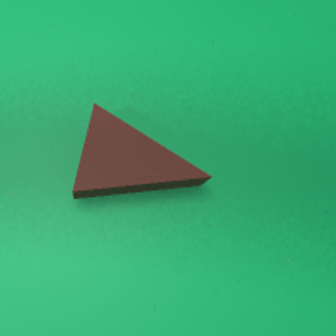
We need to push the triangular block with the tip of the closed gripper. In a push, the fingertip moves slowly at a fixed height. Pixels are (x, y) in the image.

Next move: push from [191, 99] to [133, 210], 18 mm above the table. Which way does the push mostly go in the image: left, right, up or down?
down

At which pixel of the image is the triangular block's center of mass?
[124, 162]

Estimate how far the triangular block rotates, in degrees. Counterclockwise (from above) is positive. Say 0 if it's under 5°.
-61
